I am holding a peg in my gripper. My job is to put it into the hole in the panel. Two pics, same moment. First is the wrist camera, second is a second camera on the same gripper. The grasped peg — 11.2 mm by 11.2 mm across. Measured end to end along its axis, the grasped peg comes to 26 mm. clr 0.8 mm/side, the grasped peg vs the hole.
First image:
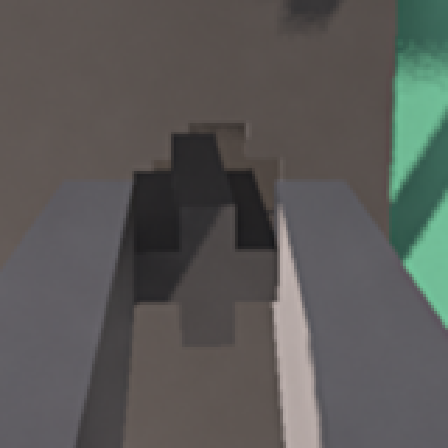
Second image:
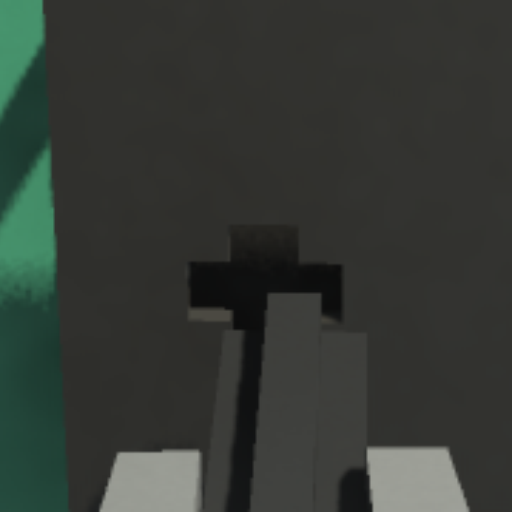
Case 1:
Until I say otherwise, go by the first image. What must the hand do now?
Move the peg 3 mm right and 1 mm toward the bottom of the picture. Then slide it straight in.
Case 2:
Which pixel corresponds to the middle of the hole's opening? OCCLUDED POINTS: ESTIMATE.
(217, 186)
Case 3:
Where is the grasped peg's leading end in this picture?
(192, 190)
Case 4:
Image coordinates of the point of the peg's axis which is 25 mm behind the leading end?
(206, 272)
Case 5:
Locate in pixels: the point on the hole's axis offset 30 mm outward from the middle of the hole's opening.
(240, 281)
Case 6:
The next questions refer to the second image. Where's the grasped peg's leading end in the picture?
(295, 353)
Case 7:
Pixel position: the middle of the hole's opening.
(264, 292)
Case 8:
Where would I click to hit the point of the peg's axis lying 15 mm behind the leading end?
(287, 486)
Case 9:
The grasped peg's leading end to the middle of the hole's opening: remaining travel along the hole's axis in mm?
6 mm
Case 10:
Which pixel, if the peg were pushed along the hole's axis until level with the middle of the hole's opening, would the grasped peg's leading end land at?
(298, 305)
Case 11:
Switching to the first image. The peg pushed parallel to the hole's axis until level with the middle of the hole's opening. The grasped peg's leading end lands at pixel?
(189, 174)
